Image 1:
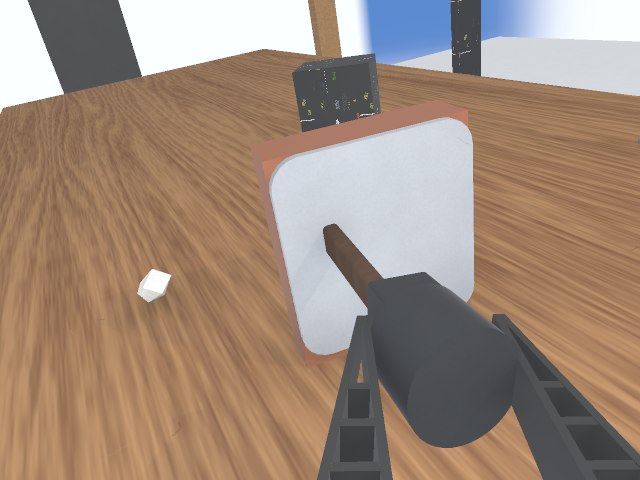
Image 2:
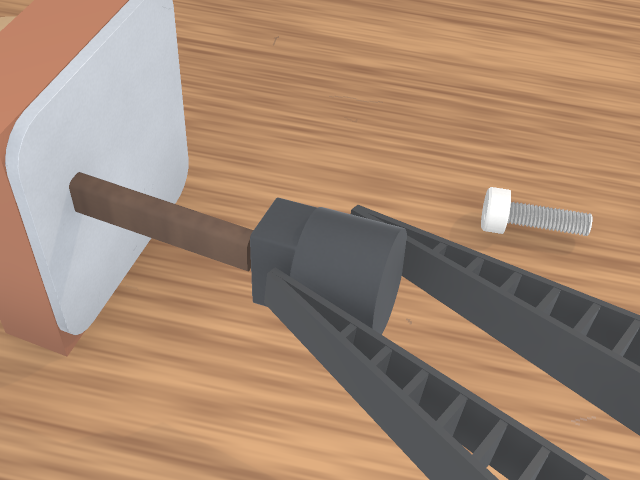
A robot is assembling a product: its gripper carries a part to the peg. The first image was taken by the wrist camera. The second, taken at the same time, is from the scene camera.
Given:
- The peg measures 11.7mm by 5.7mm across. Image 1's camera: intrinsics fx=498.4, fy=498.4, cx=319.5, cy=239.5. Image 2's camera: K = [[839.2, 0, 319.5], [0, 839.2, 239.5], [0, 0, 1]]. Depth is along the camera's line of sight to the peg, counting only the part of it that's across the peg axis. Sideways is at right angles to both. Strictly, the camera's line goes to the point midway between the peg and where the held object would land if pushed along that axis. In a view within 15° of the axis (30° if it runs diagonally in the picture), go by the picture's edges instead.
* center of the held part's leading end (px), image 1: (396, 315)
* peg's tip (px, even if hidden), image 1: (392, 314)
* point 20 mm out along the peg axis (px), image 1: (429, 361)
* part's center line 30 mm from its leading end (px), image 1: (460, 384)
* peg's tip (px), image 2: (251, 251)
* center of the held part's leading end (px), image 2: (264, 250)
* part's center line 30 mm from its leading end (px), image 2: (381, 282)
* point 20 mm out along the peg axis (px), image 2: (327, 277)
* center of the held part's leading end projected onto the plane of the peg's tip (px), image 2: (251, 245)
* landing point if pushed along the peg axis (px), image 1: (391, 307)
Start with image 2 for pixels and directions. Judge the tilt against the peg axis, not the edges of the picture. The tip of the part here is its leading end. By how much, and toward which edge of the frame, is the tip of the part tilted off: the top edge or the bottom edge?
3° toward the bottom edge
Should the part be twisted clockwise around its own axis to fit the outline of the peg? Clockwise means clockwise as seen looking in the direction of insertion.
no
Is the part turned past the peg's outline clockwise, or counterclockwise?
clockwise
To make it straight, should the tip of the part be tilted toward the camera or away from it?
The tip should be tilted 4° toward the camera.
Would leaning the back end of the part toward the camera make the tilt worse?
Yes
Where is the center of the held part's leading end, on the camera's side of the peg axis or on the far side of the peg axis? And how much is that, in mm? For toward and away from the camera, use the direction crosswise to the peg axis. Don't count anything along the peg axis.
camera's side, 1.9 mm
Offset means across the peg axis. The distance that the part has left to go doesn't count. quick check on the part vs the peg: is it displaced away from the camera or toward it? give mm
toward the camera, 1.9 mm
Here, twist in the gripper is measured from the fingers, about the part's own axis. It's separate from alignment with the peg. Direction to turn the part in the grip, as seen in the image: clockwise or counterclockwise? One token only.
clockwise
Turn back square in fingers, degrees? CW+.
+2°
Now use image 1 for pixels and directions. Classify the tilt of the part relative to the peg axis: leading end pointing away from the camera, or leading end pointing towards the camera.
away
